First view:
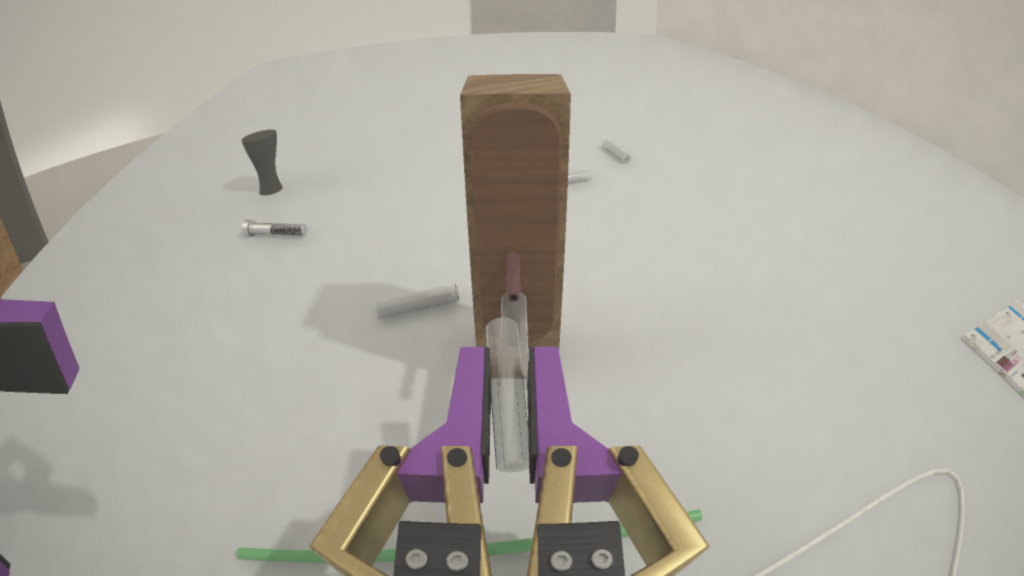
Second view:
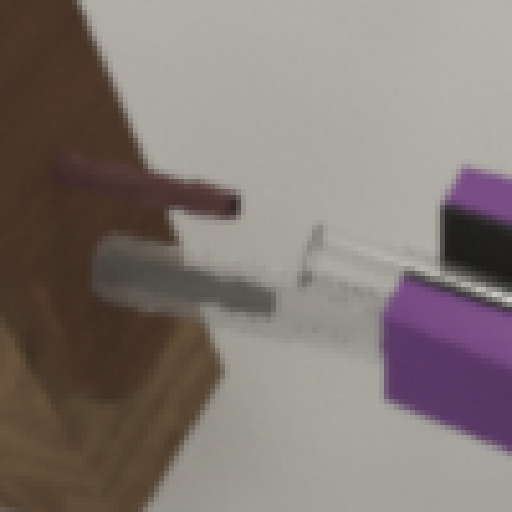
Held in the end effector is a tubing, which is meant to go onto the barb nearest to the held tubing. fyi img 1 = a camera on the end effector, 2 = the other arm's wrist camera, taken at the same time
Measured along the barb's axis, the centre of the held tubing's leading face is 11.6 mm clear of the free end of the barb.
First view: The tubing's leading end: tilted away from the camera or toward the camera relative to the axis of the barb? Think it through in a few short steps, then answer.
Leading end at [501, 326]
30 mm back along its center line: [510, 421]
If it were straight, that would be at [500, 403]
The difference has a component of 22.0 px away from the camera
At about 2.59 px/mm, that's 22.0 / 2.59 = 8.5 mm
Its rear end leans asin(8.5 / 30) = 16° that way, so its leading end points toward the camera
Answer: toward
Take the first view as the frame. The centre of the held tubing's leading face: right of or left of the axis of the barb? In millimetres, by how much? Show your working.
Leading end at [501, 326], barb at [513, 297]
Gap along the axis ≈ 11.6 mm
Pushed straight on, it lands at [502, 302]
Its miss has a component of 11.3 px left
Scale that way ≈ 3.26 px/mm
Offset = 11.3 / 3.26 = 3.5 mm
Answer: left, 3.5 mm
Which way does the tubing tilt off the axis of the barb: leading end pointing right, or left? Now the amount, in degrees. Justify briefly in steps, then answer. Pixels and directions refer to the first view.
Leading end at [501, 326]
30 mm back along its center line: [510, 421]
If it were straight, that would be at [500, 403]
The difference has a component of 10.2 px right
At about 3.98 px/mm, that's 10.2 / 3.98 = 2.6 mm
Its rear end leans asin(2.6 / 30) = 5° that way, so its leading end points left
Answer: left, 5°
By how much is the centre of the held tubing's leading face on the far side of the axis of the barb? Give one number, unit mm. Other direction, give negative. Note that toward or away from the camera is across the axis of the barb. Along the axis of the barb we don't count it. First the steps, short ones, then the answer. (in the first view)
The first view: leading end at [501, 326], barb at [513, 297]
The second view: leading end at [312, 255], barb at [234, 206]
Let g be the gap along the axis, d the offset away from the first view's camera, and s the offset to the right in the first view
s ≈ -3.5 mm
In the first view it looks 8.2 mm out along the axis: 0.59 g + 0.81 d + 0.02 s = 8.2
In the second view it looks 9.9 mm out along the axis: 0.88 g + 0.36 d + 0.3 s = 9.9
Solving: g = 11.8 mm, d = 1.6 mm
Answer: +1.6
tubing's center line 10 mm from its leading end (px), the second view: [391, 282]
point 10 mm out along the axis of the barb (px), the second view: [308, 222]
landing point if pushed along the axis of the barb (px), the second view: [225, 236]
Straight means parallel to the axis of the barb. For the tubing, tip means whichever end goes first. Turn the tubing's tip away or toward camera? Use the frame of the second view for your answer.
away
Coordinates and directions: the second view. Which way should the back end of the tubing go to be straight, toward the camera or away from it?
Toward the camera, by 16°.
